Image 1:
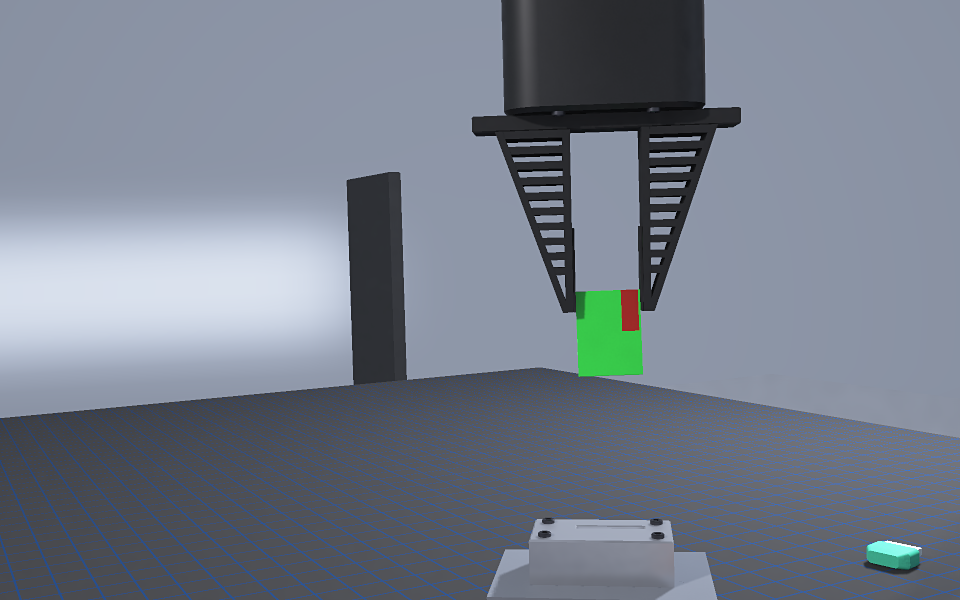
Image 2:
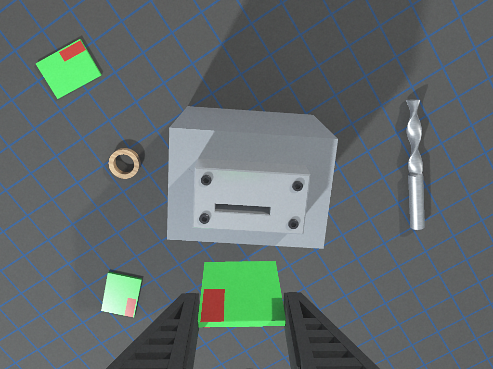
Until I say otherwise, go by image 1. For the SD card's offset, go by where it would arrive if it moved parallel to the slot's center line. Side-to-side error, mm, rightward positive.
1 mm
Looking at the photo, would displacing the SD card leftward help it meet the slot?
Yes
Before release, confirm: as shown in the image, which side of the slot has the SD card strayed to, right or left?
Right
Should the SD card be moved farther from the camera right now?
Yes
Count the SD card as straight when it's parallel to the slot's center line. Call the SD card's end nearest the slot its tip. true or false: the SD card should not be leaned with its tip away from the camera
false
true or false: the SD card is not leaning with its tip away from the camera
true
